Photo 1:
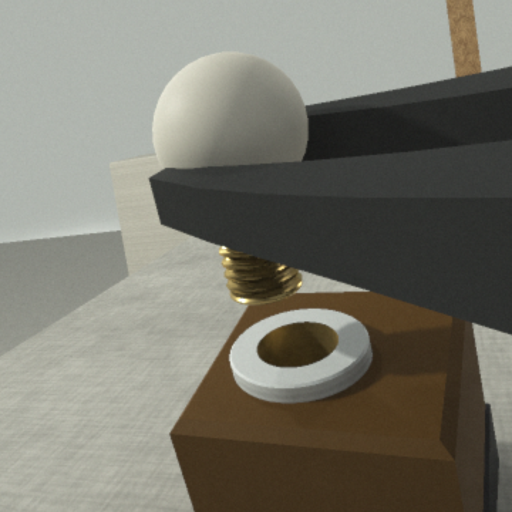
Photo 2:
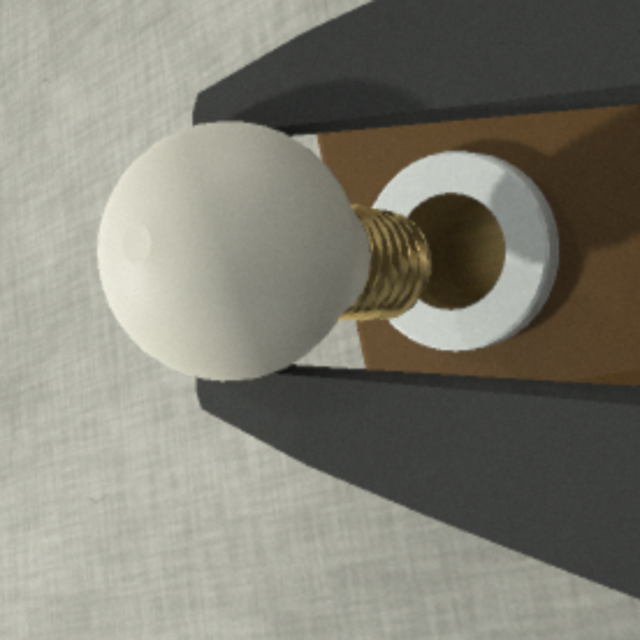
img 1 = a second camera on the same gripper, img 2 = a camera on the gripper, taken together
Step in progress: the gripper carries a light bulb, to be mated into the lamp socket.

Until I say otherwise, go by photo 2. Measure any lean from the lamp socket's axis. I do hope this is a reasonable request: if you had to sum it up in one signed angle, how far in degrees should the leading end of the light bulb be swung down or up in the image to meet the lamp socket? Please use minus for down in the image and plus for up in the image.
+3.8°
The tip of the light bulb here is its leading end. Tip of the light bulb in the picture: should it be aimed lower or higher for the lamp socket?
higher
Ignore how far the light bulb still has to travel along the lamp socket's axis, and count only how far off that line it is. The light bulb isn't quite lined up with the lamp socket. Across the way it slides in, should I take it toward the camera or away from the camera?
toward
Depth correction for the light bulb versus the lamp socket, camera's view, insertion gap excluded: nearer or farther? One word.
nearer
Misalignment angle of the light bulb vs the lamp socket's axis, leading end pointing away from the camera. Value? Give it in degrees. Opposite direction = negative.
-1.4
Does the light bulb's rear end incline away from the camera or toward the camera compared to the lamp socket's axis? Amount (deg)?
away, 1.4 degrees
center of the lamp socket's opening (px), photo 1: [296, 343]
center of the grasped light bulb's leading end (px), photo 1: [266, 289]
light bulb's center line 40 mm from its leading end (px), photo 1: [216, 76]
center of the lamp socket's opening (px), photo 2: [448, 251]
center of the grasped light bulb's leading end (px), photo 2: [383, 265]
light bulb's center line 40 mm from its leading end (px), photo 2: [163, 246]
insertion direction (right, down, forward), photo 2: [0.69, -0.04, 0.72]
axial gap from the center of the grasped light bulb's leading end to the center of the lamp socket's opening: 12 mm
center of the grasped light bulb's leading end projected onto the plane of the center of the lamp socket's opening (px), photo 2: [429, 263]
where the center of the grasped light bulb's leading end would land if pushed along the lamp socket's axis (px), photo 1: [280, 346]
